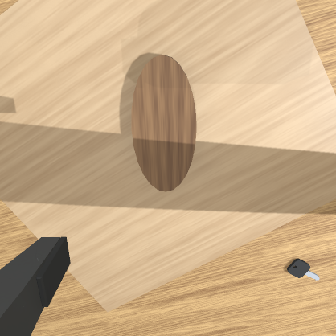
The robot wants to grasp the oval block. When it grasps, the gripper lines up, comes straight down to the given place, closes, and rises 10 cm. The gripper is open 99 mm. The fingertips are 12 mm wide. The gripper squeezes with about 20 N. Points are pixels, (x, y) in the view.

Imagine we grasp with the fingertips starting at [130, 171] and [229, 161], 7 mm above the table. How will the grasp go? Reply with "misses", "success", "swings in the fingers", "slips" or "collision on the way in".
success
